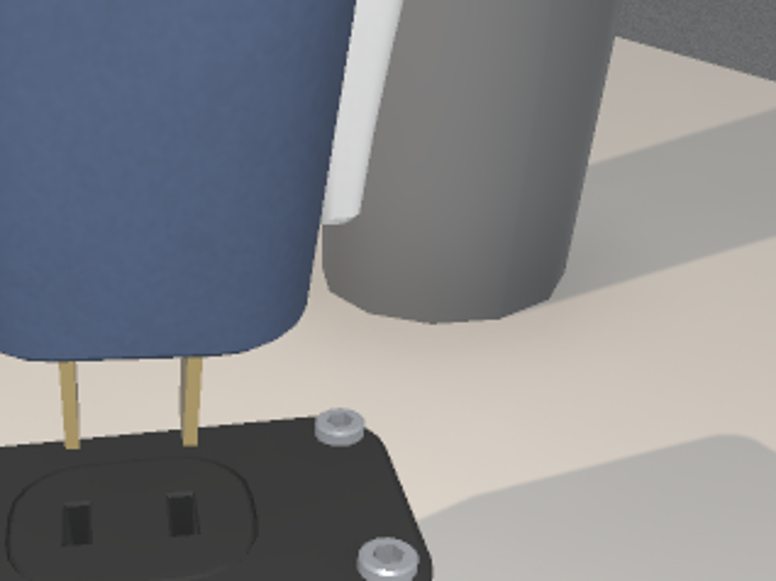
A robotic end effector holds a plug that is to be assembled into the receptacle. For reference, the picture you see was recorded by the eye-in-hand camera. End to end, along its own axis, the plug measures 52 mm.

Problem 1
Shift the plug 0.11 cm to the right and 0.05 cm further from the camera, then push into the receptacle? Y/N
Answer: No. That move goes the wrong way. Swing the plug's rear end 4 deg to the left and 8 deg further from the camera, pivoting on its lower end. Move the plug 0.11 cm to the left and 0.05 cm further from the camera. Then push it straight in.
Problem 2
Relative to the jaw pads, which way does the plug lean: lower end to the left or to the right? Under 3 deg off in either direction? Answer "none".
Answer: Left
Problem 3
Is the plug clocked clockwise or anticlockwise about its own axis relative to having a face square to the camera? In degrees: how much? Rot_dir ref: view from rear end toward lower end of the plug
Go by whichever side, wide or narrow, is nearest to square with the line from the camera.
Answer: 2 deg anticlockwise
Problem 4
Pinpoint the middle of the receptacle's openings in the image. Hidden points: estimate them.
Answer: [129, 518]
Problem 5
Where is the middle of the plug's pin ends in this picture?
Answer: [130, 430]
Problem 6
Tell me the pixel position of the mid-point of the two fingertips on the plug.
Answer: [134, 236]
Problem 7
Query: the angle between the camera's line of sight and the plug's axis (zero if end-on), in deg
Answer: 48
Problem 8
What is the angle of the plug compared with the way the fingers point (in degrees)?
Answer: 9
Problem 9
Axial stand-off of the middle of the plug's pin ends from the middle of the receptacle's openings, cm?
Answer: 1.26 cm
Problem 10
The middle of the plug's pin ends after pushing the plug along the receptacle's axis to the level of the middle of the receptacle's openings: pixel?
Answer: [139, 519]
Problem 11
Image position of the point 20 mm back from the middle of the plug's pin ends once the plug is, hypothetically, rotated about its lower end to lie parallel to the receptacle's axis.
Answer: [111, 254]
